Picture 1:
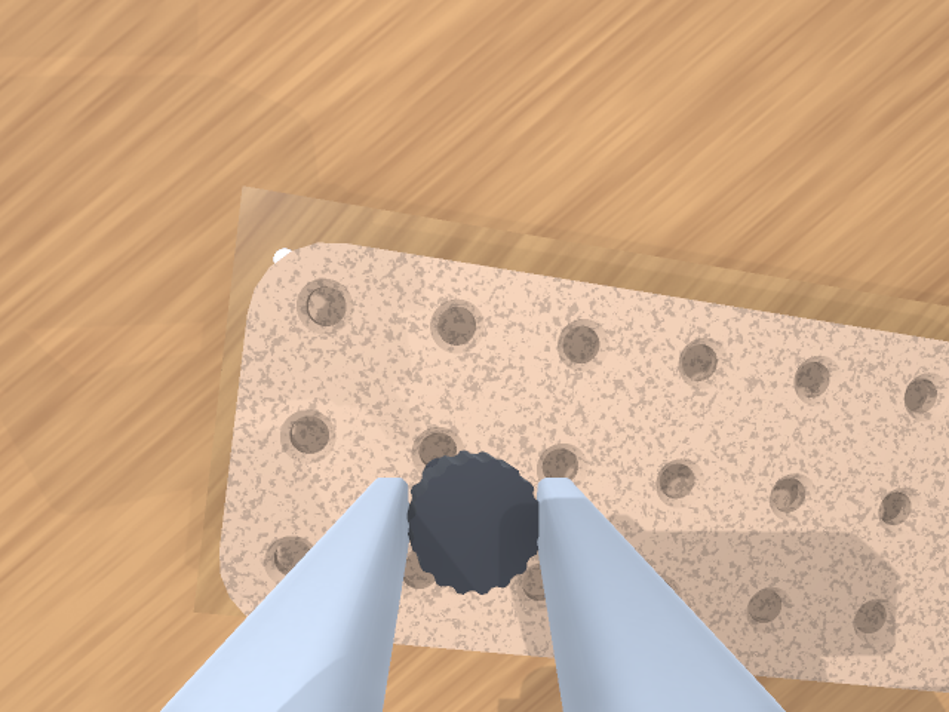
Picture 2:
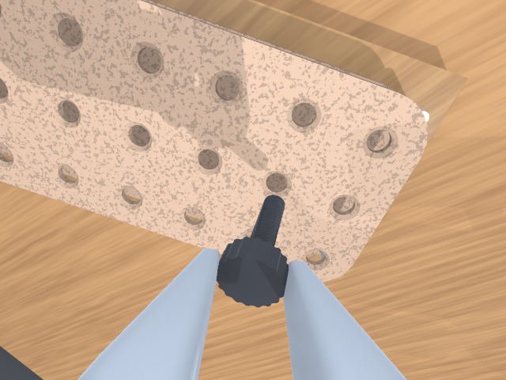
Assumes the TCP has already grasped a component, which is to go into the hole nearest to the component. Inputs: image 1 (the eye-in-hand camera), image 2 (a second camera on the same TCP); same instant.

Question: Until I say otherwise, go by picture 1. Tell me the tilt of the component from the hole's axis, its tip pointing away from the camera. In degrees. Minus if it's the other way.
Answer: 6
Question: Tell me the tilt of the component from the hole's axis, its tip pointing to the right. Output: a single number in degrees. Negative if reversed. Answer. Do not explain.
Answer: -7
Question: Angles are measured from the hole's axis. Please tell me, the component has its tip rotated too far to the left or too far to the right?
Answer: Too far to the left.
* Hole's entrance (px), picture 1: (438, 453)
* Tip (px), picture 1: (440, 476)
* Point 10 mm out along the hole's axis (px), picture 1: (439, 465)
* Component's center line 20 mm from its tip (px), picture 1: (457, 498)
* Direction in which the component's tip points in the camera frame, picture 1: [-0.20, 0.01, 0.98]
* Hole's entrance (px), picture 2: (276, 184)
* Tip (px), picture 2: (274, 203)
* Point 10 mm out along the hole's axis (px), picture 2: (275, 196)
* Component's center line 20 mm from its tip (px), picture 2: (262, 239)
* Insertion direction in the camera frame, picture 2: [0.12, -0.46, 0.88]
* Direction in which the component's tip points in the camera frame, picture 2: [0.24, -0.53, 0.81]
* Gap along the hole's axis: 16.2 mm
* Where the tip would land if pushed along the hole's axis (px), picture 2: (276, 184)
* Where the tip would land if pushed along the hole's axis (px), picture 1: (438, 454)
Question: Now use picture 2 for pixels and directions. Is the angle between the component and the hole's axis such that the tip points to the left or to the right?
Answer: Right
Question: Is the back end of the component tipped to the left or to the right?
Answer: left
